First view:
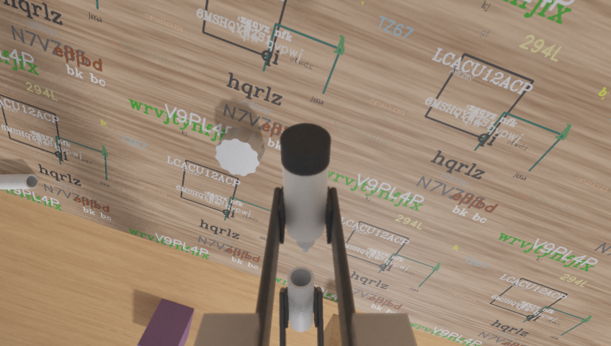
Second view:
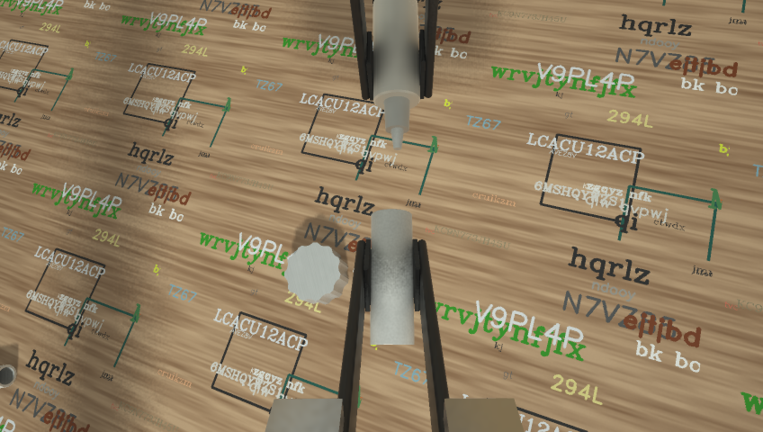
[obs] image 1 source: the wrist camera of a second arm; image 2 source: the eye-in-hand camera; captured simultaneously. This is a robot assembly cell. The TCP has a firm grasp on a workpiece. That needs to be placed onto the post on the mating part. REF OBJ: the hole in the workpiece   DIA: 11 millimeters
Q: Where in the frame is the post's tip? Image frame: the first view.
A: [305, 249]
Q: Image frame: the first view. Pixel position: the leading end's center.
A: [300, 277]
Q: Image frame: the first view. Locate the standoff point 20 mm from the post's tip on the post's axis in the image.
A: [305, 271]
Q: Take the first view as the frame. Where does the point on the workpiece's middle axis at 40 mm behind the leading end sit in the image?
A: [301, 317]
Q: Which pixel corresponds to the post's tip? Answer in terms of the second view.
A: [397, 148]
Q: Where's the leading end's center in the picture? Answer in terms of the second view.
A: [391, 214]
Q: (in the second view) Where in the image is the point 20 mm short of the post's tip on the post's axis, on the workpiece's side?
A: [398, 202]
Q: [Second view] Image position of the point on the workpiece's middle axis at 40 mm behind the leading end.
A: [392, 332]
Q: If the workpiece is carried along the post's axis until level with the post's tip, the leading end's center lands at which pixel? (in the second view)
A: [390, 148]
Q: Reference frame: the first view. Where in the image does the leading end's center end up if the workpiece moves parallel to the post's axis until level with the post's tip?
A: [300, 251]
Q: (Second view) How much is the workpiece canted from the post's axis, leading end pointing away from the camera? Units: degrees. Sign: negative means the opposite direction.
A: 5
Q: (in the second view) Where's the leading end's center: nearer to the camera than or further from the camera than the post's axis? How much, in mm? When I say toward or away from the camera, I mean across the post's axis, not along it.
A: Nearer, 0.8 mm
